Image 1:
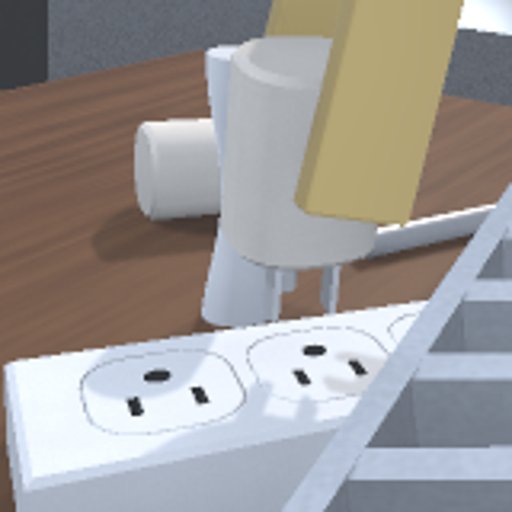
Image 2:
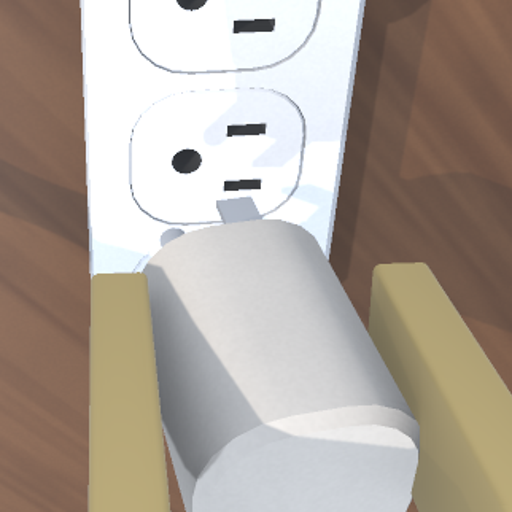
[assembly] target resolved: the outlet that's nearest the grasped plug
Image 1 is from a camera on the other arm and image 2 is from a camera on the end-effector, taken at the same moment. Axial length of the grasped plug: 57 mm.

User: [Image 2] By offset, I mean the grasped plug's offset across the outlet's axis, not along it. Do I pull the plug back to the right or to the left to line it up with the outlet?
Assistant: right

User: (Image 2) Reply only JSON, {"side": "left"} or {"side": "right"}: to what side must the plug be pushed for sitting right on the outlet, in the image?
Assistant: {"side": "right"}

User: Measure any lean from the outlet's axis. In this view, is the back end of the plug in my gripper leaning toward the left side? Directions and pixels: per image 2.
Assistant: No

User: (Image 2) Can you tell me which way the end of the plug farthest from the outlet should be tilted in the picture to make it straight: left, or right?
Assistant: Left

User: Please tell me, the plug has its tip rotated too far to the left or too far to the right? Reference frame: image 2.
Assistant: Too far to the left.

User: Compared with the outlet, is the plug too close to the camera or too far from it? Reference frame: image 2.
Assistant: Too far

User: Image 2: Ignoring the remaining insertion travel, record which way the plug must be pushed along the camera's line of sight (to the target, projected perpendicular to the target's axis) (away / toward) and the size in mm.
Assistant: Toward, 4.7 mm
